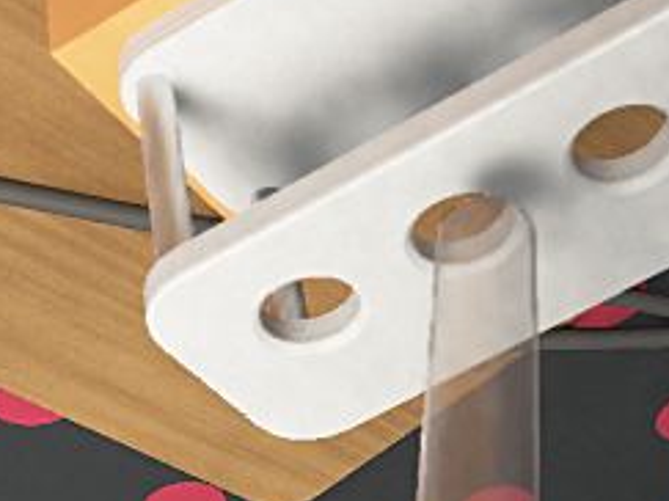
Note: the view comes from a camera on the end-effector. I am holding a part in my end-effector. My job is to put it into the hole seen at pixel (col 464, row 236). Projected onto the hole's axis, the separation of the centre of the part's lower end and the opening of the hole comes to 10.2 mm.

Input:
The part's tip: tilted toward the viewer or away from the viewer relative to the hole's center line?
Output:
Away
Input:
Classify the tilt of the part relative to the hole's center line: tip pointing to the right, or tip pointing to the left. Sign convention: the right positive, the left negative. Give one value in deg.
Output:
+10
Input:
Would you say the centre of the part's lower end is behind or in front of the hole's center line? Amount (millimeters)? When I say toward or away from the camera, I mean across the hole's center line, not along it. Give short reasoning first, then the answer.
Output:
Tip at [486, 233], hole at [464, 236]
Gap along the axis ≈ 10.2 mm
Pushed straight in, it lands at [467, 167]
Its miss has a component of 64.8 px toward the viewer
Scale that way ≈ 5.99 px/mm
Offset = 64.8 / 5.99 = 10.8 mm
=> In front, 10.8 mm
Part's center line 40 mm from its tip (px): [478, 488]
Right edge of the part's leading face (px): [530, 225]
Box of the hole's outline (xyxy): [412, 198, 515, 271]
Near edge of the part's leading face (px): [478, 196]
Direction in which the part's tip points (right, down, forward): [0.04, -0.61, 0.79]
